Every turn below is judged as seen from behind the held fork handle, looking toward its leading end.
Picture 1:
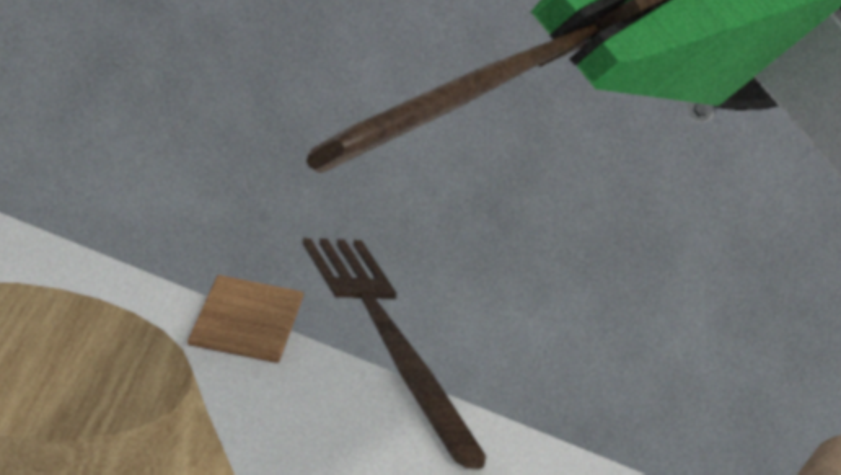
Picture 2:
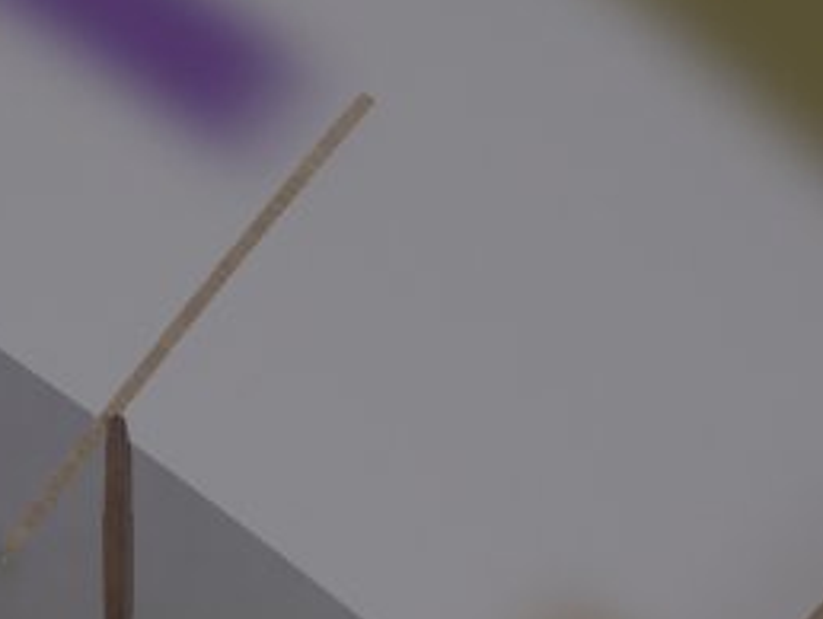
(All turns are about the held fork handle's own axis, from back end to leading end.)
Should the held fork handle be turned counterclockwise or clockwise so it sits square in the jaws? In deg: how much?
Clockwise, 10°
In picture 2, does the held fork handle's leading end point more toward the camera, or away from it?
Away
